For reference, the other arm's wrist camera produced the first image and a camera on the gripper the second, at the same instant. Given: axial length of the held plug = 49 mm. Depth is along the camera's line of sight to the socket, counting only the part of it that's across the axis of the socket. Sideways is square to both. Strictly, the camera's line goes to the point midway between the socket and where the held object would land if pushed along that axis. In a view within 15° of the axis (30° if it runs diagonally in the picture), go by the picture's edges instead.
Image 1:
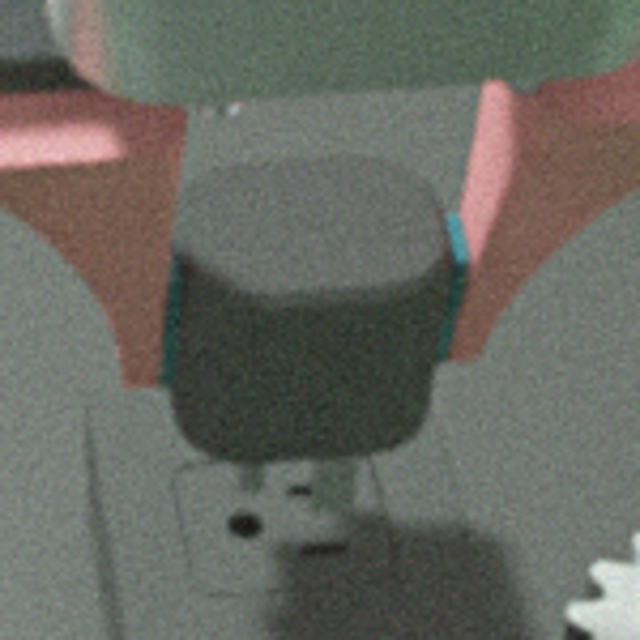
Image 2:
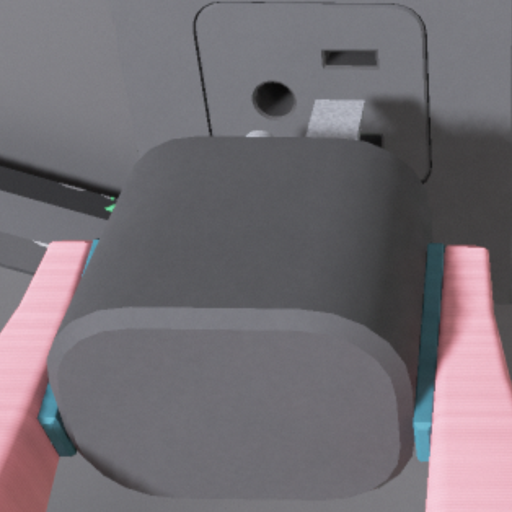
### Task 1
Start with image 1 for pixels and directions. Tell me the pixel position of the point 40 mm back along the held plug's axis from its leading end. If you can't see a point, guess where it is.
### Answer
(306, 276)

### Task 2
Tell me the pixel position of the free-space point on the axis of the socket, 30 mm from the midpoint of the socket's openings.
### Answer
(294, 367)

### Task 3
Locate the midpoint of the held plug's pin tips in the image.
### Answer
(289, 480)

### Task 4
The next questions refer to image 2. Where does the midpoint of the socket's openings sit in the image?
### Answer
(316, 101)

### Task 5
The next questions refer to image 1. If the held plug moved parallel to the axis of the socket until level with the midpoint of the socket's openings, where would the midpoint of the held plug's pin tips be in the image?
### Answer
(286, 527)

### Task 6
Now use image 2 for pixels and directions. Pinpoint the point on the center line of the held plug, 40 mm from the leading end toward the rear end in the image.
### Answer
(250, 354)

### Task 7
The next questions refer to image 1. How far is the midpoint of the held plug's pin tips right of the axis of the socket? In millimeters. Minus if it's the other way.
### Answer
0

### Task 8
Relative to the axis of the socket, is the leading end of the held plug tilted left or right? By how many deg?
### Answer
Left, 1 degree

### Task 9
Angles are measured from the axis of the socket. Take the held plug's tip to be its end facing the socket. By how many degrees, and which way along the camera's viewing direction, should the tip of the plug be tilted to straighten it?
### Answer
5° toward the camera

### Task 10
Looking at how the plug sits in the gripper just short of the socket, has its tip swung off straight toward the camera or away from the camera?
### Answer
Its tip has swung 5° away from the camera.

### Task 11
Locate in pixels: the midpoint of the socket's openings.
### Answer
(284, 521)

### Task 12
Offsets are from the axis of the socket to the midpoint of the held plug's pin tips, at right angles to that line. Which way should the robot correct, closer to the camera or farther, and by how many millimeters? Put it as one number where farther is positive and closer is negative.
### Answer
+1 mm

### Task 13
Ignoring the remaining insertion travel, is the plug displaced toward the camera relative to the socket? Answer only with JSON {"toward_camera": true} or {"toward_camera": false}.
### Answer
{"toward_camera": true}

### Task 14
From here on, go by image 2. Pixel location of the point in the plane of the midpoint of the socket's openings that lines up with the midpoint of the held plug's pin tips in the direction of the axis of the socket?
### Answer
(317, 110)

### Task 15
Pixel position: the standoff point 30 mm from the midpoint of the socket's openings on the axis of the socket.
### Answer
(278, 218)

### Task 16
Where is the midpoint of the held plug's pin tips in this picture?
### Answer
(306, 144)

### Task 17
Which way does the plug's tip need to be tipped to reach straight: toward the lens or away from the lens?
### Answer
Away from the lens, by 4°.

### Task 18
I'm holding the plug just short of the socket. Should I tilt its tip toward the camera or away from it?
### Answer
Away from the camera.

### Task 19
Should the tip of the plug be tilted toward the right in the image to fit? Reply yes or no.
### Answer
yes
